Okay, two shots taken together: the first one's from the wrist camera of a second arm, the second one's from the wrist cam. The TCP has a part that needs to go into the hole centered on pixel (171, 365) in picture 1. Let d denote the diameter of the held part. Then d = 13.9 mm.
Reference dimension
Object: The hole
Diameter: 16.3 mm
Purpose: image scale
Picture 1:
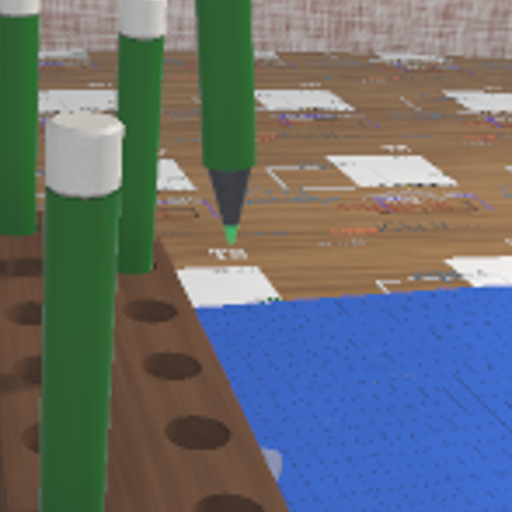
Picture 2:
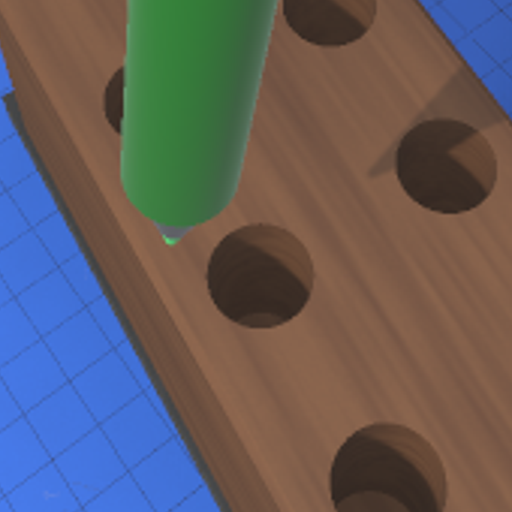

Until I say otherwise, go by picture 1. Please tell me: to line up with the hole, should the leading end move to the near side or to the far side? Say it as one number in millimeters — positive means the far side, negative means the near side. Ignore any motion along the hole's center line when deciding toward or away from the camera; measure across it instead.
-5

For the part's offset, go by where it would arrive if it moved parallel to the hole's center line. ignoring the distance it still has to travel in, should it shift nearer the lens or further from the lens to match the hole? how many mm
nearer the lens, 5 mm

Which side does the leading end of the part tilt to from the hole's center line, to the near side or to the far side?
Near side

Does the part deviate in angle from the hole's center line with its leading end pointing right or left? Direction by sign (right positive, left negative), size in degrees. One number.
6

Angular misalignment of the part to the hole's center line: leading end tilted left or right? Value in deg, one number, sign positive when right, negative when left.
6

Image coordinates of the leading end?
[231, 243]

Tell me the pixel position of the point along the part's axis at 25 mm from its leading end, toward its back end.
[229, 150]

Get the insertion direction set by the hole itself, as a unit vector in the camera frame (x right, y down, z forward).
[-0.02, 0.91, 0.42]

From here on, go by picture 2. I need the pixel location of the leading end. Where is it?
[171, 239]

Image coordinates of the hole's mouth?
[260, 274]

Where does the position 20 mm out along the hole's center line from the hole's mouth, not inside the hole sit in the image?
[259, 223]

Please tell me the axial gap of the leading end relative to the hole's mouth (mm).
35

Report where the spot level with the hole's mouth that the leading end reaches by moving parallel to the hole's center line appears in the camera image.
[184, 329]

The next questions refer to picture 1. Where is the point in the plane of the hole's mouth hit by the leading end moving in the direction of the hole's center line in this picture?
[220, 362]

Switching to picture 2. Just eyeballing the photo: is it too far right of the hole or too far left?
It's too far left.

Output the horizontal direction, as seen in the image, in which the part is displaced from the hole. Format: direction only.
left

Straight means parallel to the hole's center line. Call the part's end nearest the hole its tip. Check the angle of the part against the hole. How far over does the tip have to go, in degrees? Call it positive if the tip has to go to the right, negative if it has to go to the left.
+6°

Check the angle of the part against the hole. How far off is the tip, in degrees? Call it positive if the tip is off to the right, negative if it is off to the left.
-6°
